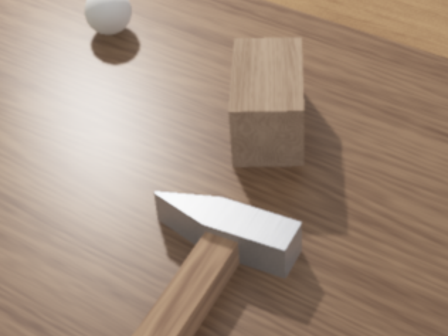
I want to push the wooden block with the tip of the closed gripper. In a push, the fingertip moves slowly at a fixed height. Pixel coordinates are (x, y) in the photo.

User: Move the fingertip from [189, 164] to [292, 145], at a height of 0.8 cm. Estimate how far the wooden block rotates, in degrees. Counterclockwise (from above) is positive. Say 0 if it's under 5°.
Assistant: 60
